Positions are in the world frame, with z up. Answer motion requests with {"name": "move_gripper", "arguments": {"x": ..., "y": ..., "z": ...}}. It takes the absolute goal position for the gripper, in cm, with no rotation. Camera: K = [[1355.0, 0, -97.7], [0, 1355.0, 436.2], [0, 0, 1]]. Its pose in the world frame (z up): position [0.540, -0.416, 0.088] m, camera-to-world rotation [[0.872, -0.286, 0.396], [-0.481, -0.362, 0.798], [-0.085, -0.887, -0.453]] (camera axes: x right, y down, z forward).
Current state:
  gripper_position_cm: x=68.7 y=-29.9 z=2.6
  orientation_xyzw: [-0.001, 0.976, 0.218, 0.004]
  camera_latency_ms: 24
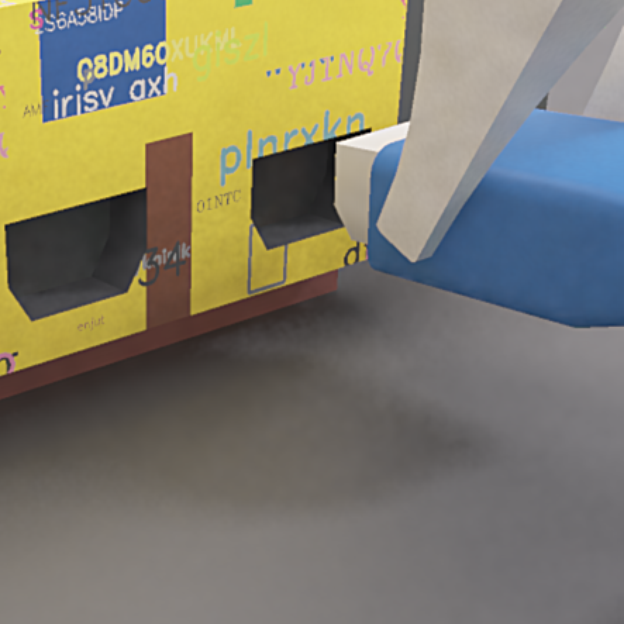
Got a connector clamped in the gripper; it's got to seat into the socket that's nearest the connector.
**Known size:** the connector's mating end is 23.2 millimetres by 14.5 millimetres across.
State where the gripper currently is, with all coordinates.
x=68.7 y=-29.9 z=2.6
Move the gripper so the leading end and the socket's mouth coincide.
{"name": "move_gripper", "arguments": {"x": 68.4, "y": -28.6, "z": 2.2}}
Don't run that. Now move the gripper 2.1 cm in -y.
{"name": "move_gripper", "arguments": {"x": 68.7, "y": -32.0, "z": 2.6}}
